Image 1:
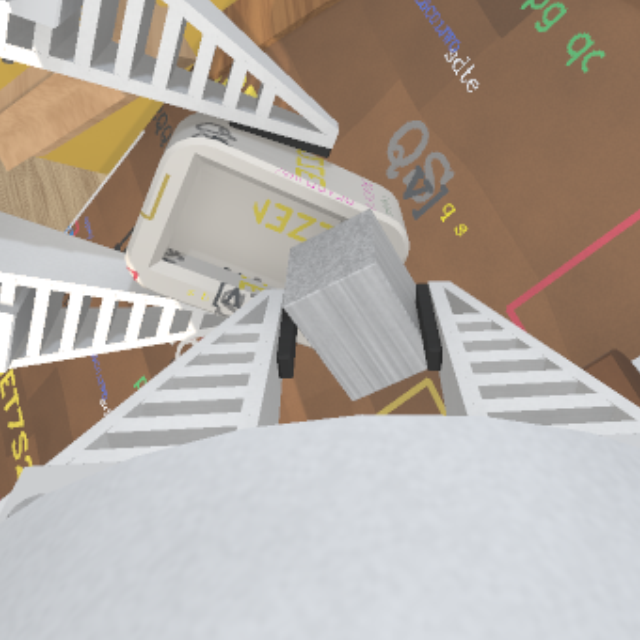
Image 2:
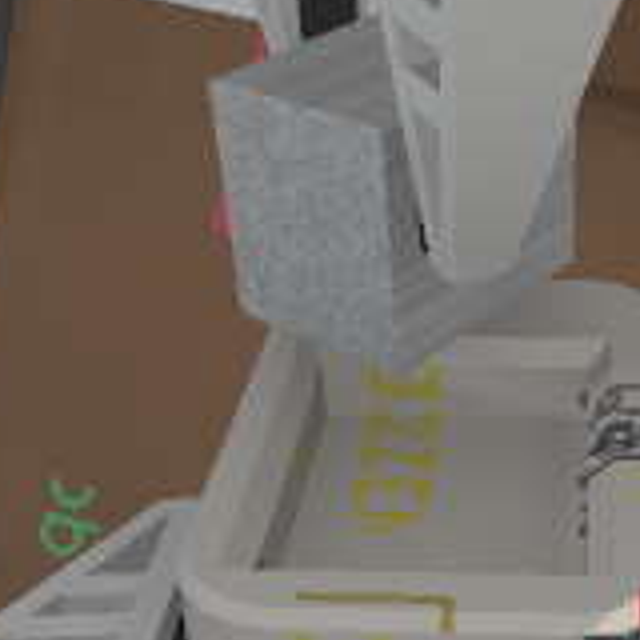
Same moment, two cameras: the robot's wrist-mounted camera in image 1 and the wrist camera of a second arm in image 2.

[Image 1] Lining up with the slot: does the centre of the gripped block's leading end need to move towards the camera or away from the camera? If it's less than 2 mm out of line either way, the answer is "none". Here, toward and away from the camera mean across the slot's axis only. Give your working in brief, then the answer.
Image 1: leading end at (360, 275), slot at (253, 246)
Image 2: leading end at (412, 288), slot at (438, 439)
Let g be the gap along the axis, d the offset away from image 1's camera, and s the offset to the right in image 1
s ≈ 22.1 mm
In image 1 it looks 3.1 mm out along the axis: 0.5 g + 0.85 d - 0.14 s = 3.1
In image 2 it looks 14.2 mm out along the axis: 0.85 g + 0.17 d + 0.5 s = 14.2
Solving: g = 2.5 mm, d = 5.8 mm
Answer: Towards

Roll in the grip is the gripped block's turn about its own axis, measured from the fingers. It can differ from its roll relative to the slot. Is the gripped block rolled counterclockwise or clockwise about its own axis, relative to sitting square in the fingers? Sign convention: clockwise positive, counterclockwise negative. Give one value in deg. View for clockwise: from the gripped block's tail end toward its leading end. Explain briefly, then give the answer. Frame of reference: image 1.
Across its leading end, its midline runs from (321, 293) to (399, 256)
Square in the fingers, that would run from (315, 277) to (404, 273)
So it's rolled about 26° counterclockwise
Answer: -26

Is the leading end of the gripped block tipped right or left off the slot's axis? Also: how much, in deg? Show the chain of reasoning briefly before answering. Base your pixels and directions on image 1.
Leading end at (360, 275)
20 mm back along its center line: (363, 331)
If it were straight, that would be at (367, 332)
The difference has a component of 4.6 px left
At about 5.35 px/mm, that's 4.6 / 5.35 = 0.9 mm
Its tail end leans asin(0.9 / 20) = 3° that way, so its leading end points right
Answer: 3° right

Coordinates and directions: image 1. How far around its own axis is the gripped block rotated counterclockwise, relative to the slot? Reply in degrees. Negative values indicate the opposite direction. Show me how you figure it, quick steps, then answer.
Across its leading end, its midline runs from (321, 293) to (399, 256)
Matched to the slot, that would run from (340, 308) to (380, 240)
So it's rolled about 34° clockwise
Answer: -34

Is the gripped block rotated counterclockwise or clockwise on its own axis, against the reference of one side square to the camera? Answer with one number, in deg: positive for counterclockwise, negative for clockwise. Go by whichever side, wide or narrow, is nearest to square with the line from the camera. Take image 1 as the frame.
26

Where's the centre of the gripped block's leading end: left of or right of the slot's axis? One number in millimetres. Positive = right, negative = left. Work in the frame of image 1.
22.1

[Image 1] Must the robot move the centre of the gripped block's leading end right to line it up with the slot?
No
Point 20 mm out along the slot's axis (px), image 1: (246, 301)
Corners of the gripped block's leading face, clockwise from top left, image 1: (290, 247), (370, 207), (425, 301), (350, 335)
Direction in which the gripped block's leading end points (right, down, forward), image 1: [-0.05, -0.53, 0.85]
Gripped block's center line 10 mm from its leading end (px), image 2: (406, 189)
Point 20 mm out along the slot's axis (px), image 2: (427, 207)
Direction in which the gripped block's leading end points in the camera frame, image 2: [0.01, 0.80, 0.60]
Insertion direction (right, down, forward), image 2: [0.01, 0.83, 0.56]
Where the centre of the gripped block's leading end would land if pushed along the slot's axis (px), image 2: (414, 312)
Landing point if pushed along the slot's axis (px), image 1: (359, 269)
